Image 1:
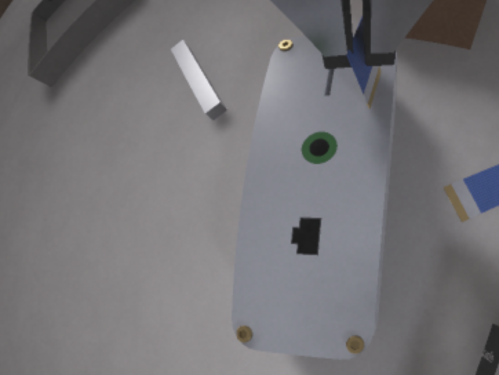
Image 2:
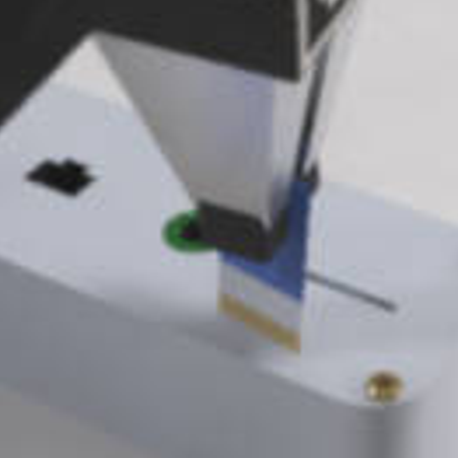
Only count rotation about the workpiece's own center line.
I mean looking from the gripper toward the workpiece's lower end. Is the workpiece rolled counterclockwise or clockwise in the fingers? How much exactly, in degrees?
17° clockwise
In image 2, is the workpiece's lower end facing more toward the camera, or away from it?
Away
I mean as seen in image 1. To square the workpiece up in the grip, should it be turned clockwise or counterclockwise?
Counterclockwise
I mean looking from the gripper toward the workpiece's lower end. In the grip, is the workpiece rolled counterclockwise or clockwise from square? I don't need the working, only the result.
Clockwise
